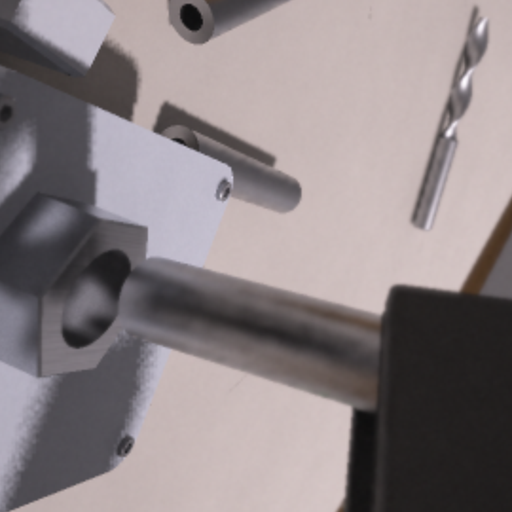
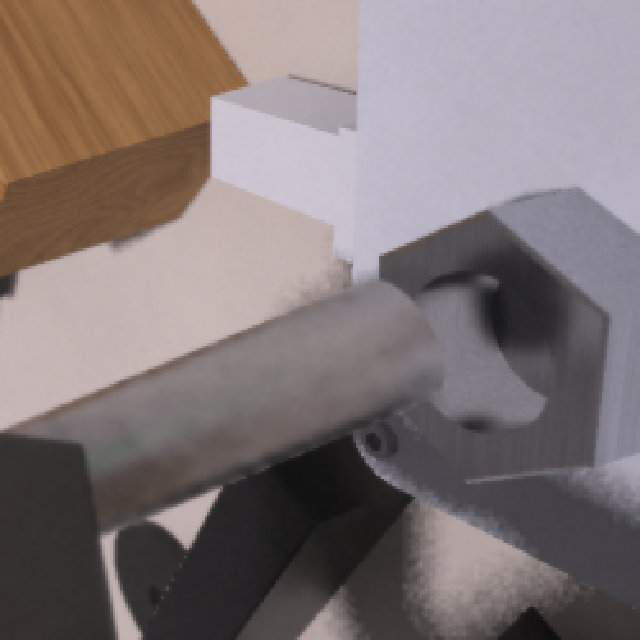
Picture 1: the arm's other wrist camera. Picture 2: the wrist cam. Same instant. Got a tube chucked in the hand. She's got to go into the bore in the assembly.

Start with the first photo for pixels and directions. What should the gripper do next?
Tilt the tube's tail end 5° down in the image and 13° away from the camera, pivoting on its tip. Move the tube 3.1 mm down in the image and 1.5 mm toward the camera. Then slide it straight in.
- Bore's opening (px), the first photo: (98, 298)
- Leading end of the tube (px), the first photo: (149, 297)
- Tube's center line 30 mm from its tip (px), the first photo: (323, 347)
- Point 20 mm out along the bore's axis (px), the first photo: (217, 349)
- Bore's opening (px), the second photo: (473, 353)
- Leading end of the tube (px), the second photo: (394, 340)
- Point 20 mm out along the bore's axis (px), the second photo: (294, 404)
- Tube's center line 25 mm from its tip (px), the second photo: (150, 441)
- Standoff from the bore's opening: 6.4 mm
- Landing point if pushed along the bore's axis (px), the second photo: (449, 325)
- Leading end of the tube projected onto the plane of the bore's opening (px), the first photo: (112, 281)

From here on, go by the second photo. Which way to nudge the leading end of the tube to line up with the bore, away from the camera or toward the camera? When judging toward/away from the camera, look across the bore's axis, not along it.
Toward

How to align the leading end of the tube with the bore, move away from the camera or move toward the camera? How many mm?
Toward, 1.4 mm
